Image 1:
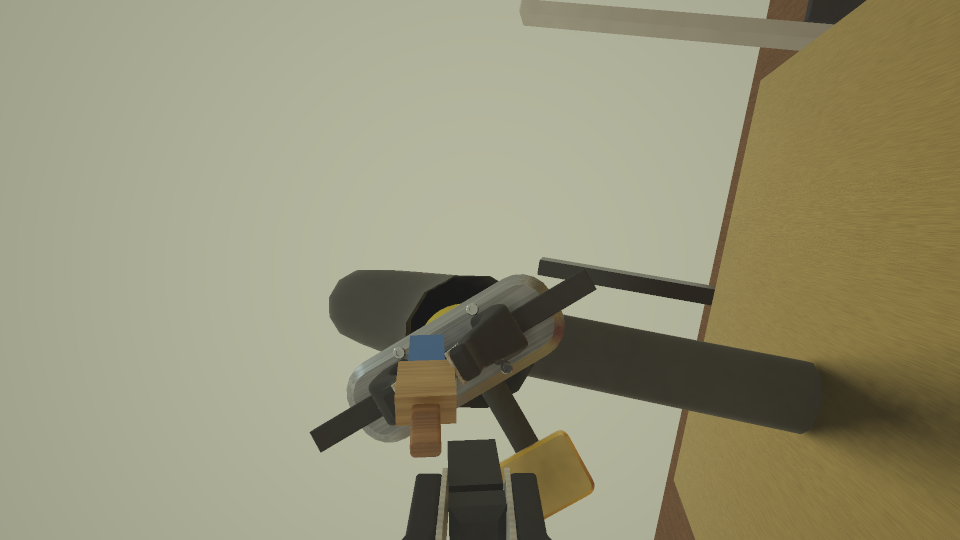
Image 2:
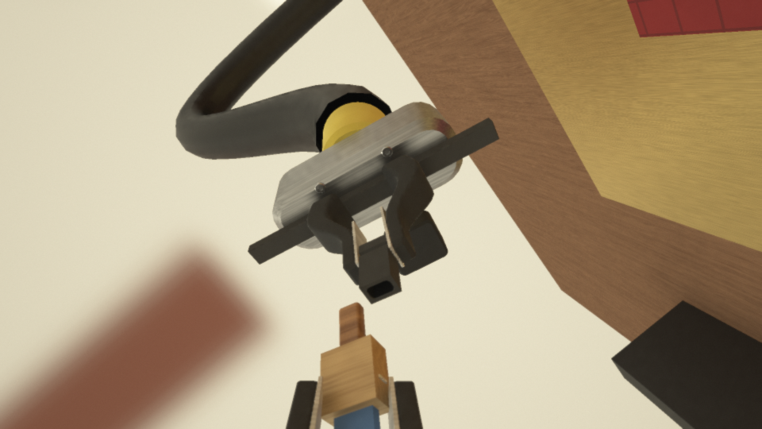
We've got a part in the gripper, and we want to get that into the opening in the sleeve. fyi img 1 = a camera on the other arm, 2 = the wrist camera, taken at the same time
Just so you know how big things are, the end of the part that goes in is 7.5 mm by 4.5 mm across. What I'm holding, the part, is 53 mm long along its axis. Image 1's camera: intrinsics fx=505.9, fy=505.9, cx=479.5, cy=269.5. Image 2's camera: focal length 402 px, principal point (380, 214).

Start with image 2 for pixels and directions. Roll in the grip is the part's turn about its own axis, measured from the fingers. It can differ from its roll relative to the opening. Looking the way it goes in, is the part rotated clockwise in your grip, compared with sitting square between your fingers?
No
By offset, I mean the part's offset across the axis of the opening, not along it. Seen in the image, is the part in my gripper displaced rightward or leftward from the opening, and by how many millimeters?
Leftward, 9.4 mm
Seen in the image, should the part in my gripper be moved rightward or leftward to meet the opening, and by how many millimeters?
Rightward, 9.4 mm
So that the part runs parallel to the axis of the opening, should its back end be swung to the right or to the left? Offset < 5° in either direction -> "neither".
neither
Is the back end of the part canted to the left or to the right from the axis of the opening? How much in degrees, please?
3° right
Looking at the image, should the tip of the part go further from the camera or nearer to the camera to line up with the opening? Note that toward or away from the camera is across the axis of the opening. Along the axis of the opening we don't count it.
nearer
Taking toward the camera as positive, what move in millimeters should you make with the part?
5.2 mm
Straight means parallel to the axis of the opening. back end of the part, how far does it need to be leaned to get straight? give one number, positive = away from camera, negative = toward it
-7°
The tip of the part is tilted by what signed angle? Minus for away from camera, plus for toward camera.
+7°
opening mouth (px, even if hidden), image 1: (471, 455)
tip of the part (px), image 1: (425, 450)
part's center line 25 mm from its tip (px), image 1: (426, 388)
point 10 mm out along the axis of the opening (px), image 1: (469, 431)
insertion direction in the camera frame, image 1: [0.07, 0.24, -0.97]
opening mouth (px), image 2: (380, 289)
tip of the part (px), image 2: (351, 309)
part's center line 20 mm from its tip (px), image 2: (354, 367)
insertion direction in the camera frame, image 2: [-0.05, -0.53, 0.85]
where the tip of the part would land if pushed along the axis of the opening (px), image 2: (351, 303)
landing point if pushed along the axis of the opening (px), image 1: (425, 456)
